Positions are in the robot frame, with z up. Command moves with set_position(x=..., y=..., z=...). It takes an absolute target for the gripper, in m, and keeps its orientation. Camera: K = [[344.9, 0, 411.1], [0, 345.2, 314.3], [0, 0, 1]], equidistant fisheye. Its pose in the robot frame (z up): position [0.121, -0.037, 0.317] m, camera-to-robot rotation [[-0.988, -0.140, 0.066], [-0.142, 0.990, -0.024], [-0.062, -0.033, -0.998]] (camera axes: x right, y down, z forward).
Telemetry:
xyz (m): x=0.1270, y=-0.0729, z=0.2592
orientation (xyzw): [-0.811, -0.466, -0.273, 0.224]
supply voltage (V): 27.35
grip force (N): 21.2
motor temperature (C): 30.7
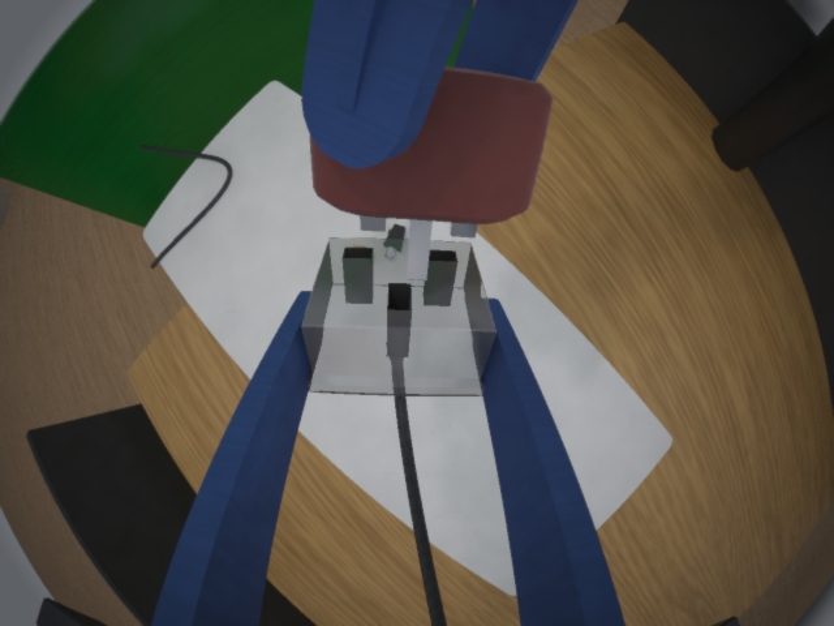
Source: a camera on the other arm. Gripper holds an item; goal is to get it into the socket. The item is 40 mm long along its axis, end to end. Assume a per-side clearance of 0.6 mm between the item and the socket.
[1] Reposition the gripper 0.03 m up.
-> set_position(x=0.1270, y=-0.0729, z=0.2892)
